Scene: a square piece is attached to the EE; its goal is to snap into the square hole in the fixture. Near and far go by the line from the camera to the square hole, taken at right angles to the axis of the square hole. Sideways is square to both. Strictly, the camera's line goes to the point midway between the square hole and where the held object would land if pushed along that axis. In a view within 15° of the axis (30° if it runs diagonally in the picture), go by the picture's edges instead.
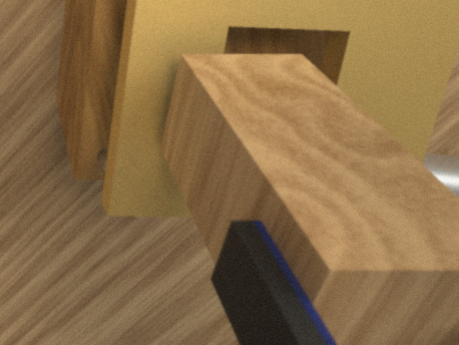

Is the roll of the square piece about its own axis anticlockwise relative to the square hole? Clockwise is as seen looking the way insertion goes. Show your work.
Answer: Across its tip, its midline runs from (170, 103) to (283, 103)
Matched to the square hole, that would run from (170, 101) to (282, 106)
So it's rolled about 3° anticlockwise
=> yes
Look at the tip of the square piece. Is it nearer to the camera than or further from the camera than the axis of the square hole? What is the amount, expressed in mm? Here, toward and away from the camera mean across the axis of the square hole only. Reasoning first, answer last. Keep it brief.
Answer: Tip at (226, 103), square hole at (276, 88)
Gap along the axis ≈ 4.9 mm
Pushed straight in, it lands at (216, 96)
Its miss has a component of 43.4 px nearer to the camera
Scale that way ≈ 3.66 px/mm
Offset = 43.4 / 3.66 = 11.9 mm
=> 11.9 mm nearer
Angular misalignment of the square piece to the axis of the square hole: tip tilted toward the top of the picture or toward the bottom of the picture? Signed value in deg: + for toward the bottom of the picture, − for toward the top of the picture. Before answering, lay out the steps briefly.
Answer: Tip at (226, 103)
50 mm back along its center line: (362, 291)
If it were straight, that would be at (402, 225)
The difference has a component of 80.5 px toward the bottom of the picture
At about 6.81 px/mm, that's 80.5 / 6.81 = 11.8 mm
Its tail end leans asin(11.8 / 50) = 14° that way, so its tip points toward the top of the picture
=> -14
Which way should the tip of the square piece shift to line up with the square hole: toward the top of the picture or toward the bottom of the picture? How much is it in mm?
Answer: 9.2 mm up
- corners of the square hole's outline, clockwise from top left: (228, 26), (350, 31), (321, 146), (207, 142)
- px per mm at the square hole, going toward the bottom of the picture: 4.2
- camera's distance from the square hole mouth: 14.7 cm
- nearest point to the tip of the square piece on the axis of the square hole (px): (289, 95)
